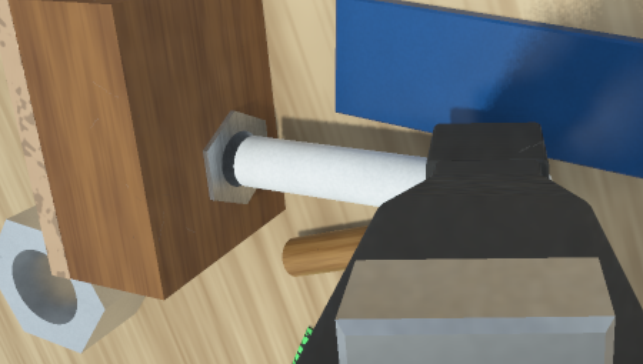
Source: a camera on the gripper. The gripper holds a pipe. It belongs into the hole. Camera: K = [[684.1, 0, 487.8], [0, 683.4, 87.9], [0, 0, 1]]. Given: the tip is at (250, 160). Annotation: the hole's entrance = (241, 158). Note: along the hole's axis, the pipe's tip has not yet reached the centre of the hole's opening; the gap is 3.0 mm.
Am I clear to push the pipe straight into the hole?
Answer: Yes. It's lined up and straight, so slide it straight in.

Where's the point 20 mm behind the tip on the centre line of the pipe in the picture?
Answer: (324, 171)

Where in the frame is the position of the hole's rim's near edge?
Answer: (222, 156)

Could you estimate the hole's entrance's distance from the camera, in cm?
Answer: 17.4 cm

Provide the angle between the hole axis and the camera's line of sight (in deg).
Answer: 53

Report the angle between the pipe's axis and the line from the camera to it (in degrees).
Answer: 53

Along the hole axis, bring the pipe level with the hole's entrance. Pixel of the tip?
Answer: (240, 159)

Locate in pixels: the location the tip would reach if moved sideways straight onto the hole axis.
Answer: (251, 160)

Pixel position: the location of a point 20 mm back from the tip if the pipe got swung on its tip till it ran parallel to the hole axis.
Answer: (324, 171)

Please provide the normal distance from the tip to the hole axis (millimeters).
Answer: 0
